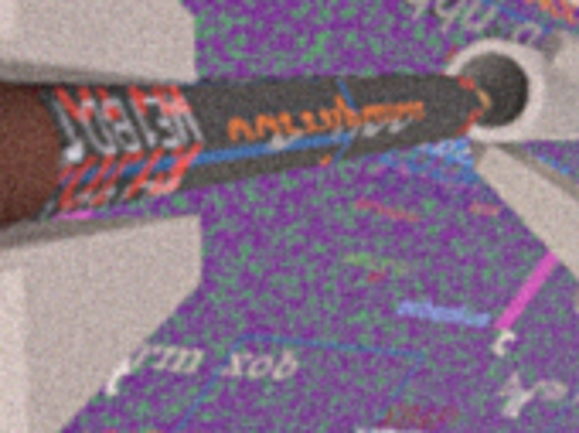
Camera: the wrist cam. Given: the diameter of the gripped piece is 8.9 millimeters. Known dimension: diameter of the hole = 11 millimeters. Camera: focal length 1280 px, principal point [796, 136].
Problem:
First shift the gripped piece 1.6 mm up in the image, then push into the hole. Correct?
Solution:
Not yet. Swing the gripped piece's rear end 3° up in the image, pivoting on its leading end. Then make that move, and push it straight in.
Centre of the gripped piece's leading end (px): [488, 101]
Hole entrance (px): [491, 90]
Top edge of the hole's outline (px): [491, 51]
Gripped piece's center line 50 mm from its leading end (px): [354, 115]
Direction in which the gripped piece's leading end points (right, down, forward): [0.03, -0.06, 1.00]
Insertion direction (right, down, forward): [0.01, 0.00, 1.00]
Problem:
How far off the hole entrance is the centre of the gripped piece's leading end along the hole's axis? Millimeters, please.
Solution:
Can't tell exactly from nearly end-on: about 0 to 18 mm. A look from the side would settle it.
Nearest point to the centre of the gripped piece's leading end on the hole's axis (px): [489, 90]
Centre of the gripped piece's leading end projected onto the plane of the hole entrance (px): [490, 101]
